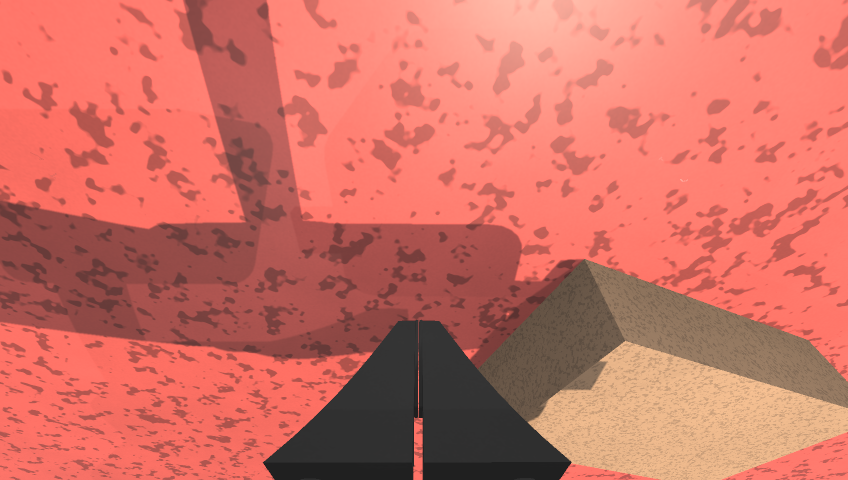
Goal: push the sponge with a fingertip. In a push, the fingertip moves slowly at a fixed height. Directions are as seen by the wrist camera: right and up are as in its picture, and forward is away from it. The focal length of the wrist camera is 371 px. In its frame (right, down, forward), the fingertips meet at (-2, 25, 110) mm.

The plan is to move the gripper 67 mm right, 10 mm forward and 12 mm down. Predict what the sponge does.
It slides, and turns clockwise by about 15° (seen from above).

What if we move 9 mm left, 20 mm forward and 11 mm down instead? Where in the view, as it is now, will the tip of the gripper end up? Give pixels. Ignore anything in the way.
(395, 343)

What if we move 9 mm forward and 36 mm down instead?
(419, 431)

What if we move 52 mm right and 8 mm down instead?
(593, 352)

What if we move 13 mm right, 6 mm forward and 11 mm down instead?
(461, 355)

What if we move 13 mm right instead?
(463, 325)
